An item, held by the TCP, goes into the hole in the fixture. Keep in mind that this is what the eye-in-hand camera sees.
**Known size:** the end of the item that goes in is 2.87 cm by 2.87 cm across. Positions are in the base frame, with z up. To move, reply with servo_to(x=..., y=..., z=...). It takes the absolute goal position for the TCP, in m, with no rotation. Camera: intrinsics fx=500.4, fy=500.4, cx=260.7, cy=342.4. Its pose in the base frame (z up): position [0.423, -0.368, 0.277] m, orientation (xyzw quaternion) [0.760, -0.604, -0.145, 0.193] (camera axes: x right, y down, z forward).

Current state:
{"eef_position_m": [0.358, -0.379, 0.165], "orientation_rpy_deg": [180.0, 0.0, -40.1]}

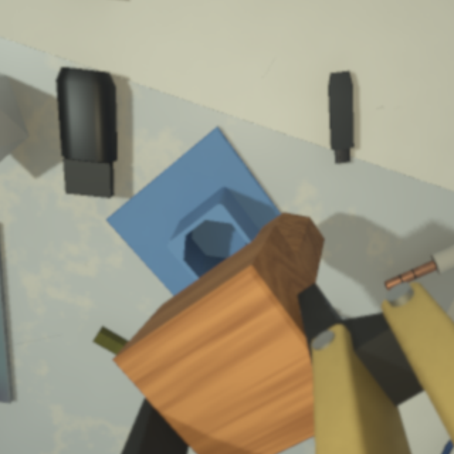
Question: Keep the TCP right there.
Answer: servo_to(x=0.358, y=-0.379, z=0.165)
